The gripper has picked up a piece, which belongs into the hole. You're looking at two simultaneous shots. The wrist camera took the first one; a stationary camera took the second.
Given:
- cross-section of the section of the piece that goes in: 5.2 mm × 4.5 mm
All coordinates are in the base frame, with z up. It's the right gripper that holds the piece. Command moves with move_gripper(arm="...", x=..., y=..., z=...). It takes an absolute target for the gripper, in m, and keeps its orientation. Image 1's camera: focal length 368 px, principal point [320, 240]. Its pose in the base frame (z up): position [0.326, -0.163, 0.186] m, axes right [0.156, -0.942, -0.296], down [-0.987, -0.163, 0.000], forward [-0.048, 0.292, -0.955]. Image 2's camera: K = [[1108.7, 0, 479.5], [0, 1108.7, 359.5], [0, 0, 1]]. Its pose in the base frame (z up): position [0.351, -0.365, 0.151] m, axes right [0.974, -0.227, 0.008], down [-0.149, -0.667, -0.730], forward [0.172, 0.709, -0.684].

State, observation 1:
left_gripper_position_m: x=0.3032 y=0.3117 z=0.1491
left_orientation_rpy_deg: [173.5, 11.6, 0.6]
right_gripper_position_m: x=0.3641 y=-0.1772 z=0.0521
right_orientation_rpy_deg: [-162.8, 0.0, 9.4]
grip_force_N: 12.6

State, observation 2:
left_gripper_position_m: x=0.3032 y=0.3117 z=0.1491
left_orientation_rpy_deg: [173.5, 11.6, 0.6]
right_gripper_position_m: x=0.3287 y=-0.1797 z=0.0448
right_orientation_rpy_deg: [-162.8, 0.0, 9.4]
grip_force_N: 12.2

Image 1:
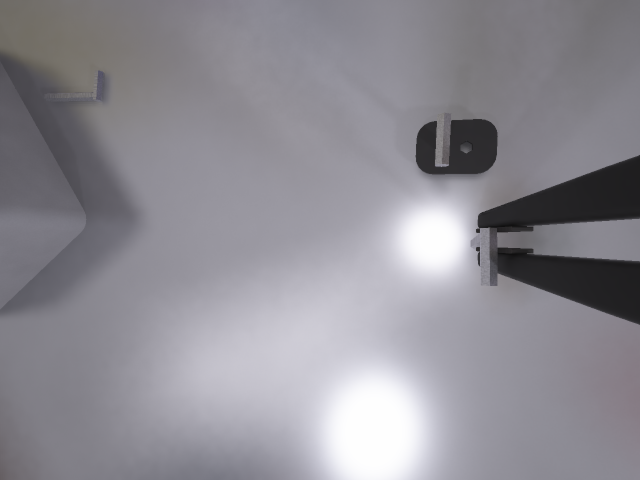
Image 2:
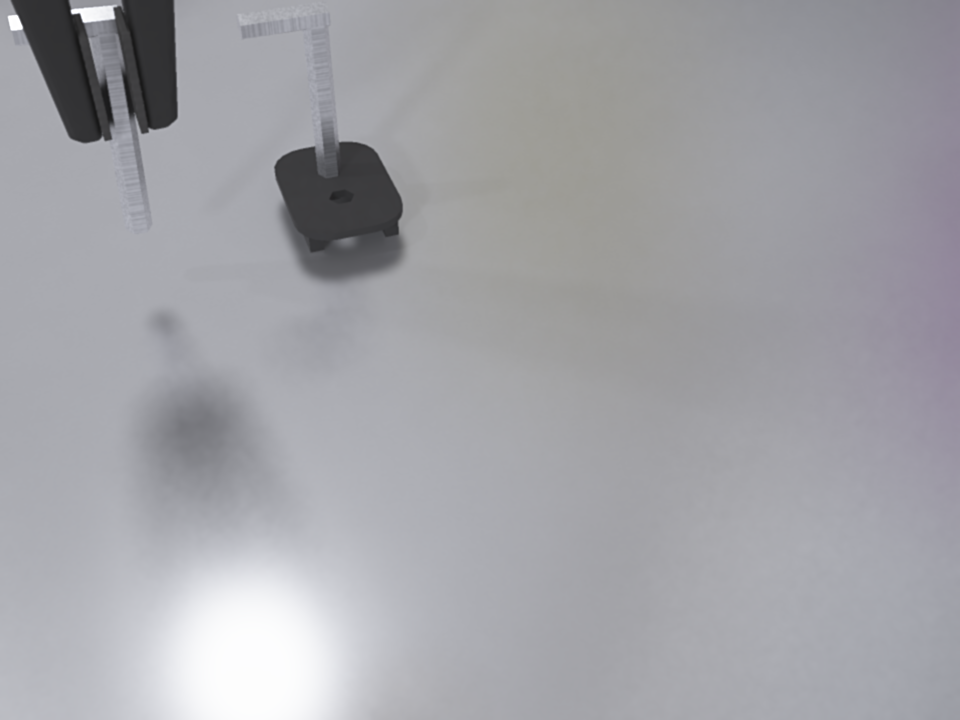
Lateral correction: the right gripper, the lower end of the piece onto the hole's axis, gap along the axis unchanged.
move_gripper(arm="right", x=0.3693, y=-0.1696, z=0.0448)
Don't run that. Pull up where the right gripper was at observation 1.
x=0.3641 y=-0.1772 z=0.0521
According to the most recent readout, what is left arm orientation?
[173.5, 11.6, 0.6]
